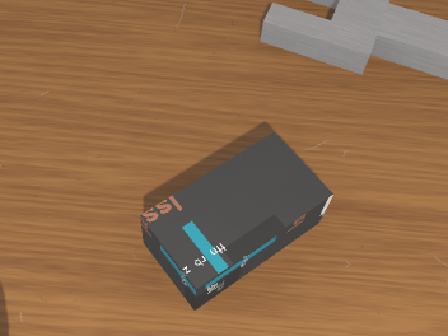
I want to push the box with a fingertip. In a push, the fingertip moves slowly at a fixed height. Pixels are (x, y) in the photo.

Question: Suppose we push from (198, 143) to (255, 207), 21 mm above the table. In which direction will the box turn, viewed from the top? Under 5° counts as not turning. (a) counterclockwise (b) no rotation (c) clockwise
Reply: c
